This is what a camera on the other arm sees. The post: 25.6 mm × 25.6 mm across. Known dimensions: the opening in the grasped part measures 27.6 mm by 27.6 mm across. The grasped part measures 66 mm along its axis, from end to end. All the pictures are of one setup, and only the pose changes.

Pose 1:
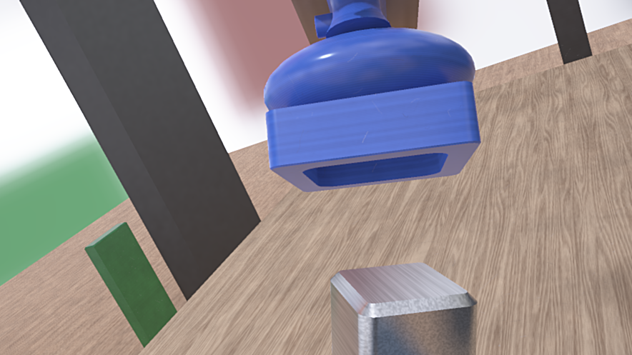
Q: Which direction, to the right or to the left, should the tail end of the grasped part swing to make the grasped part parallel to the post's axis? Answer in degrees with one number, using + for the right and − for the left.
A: 6.1
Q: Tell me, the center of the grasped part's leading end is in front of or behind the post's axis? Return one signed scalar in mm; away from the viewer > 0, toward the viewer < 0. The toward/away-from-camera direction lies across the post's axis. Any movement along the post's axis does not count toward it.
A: -2.1
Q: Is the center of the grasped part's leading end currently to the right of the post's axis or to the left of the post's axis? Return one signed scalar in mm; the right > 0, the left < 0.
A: -4.7
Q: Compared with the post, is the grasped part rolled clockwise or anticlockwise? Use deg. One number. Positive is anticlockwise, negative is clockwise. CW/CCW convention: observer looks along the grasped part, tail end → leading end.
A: -22.3
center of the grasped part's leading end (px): [375, 172]
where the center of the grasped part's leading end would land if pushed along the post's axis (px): [376, 283]

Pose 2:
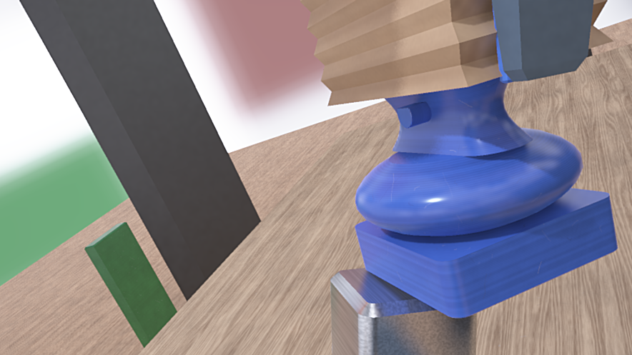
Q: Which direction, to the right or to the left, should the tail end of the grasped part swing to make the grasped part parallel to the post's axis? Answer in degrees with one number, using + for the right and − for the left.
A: 12.5
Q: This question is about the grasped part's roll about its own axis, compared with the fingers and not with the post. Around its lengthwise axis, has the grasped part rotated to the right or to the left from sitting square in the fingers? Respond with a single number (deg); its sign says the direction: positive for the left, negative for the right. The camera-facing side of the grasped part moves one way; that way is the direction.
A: -6.5
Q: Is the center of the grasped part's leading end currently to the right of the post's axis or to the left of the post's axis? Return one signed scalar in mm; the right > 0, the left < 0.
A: 16.4
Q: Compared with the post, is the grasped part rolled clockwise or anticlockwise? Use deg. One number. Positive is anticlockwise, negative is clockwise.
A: 6.4
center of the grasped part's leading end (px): [478, 259]
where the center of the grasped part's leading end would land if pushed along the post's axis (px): [477, 282]

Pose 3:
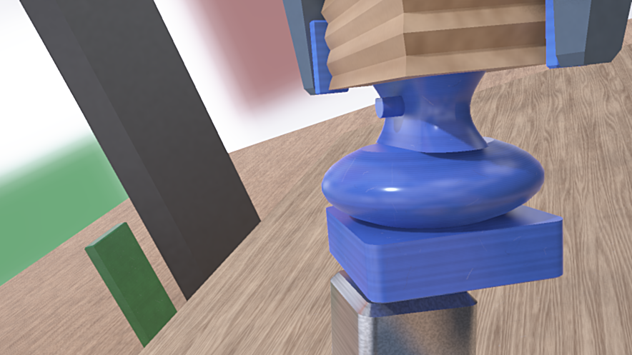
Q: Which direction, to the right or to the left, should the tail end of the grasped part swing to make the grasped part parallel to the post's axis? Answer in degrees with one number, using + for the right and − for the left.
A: 3.3
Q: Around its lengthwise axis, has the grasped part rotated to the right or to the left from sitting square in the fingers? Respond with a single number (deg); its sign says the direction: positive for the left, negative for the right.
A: 24.6
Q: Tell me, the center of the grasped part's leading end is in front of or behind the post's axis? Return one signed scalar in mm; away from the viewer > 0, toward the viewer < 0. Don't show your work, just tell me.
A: 0.0
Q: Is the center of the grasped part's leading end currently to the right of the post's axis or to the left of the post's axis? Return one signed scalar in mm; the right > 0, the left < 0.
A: 6.8
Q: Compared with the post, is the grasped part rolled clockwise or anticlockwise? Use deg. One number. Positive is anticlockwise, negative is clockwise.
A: -3.3
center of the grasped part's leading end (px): [431, 261]
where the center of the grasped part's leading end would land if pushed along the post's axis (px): [430, 282]

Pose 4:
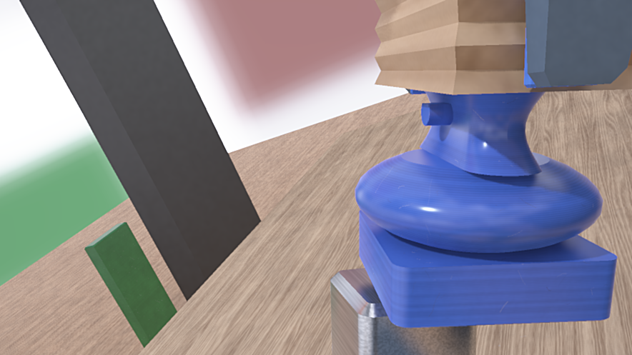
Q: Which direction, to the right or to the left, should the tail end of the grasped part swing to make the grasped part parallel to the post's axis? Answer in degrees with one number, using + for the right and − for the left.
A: -1.4
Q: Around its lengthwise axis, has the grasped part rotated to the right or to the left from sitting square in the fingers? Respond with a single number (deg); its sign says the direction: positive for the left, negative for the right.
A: 0.4
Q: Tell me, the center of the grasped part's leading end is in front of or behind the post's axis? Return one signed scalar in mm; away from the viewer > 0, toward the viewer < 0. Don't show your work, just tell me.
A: -5.7
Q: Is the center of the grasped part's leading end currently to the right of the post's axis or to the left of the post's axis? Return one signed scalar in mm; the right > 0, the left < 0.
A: 13.5
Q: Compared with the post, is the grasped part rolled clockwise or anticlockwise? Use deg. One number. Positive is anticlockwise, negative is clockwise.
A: -9.6
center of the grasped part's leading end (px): [465, 281]
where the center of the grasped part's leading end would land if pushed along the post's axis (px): [464, 293]

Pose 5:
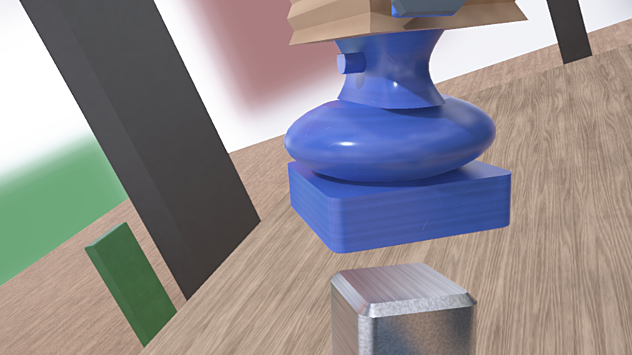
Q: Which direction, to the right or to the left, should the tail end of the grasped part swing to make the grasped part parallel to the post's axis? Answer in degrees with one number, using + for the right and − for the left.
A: 1.5
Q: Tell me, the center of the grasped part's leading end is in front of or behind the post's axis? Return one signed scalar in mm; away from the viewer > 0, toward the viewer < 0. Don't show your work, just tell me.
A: 4.7
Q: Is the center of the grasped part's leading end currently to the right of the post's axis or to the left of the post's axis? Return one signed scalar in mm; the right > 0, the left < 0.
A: -2.1
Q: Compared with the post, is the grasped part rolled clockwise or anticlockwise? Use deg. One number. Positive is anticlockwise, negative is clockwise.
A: 1.3
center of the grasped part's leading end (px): [388, 213]
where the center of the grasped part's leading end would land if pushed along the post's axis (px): [388, 273]

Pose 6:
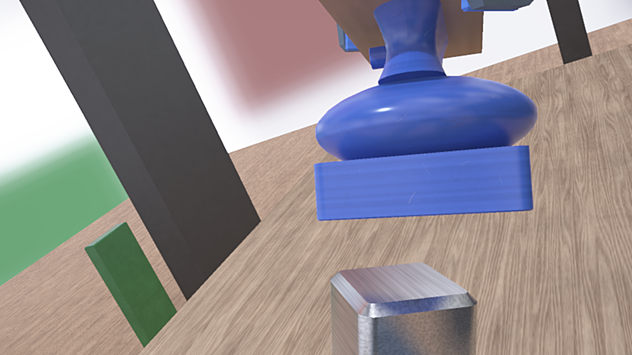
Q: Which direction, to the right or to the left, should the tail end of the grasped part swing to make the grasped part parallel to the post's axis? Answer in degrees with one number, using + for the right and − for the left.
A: 3.8
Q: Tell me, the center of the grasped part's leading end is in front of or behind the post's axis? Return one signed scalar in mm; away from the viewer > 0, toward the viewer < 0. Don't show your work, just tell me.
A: -2.1
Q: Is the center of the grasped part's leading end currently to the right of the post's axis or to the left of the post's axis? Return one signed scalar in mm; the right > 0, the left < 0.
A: 5.7
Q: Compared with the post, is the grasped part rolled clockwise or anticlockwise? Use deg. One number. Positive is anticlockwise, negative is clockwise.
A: -30.6
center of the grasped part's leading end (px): [426, 213]
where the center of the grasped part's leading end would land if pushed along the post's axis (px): [425, 285]

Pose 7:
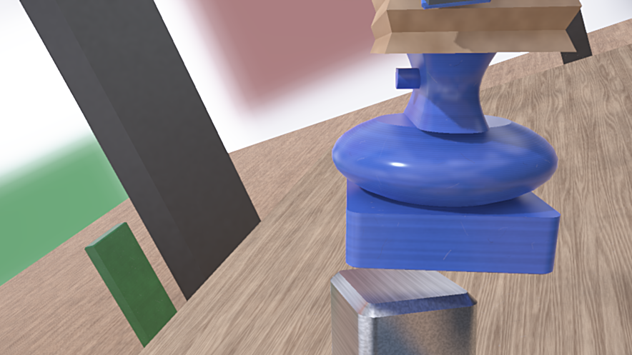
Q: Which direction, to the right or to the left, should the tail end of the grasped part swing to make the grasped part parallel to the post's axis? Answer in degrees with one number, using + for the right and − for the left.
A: -2.7
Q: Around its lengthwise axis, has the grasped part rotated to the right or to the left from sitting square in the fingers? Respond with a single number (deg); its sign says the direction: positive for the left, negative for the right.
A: -8.2
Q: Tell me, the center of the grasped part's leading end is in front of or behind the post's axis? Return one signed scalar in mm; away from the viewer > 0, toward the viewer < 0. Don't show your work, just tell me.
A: 1.8
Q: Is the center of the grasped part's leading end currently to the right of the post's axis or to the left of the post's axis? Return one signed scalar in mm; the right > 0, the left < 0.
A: 7.3
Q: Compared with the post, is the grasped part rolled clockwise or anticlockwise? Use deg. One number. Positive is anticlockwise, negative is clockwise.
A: -17.7
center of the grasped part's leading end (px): [433, 236]
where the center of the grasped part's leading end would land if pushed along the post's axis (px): [432, 279]
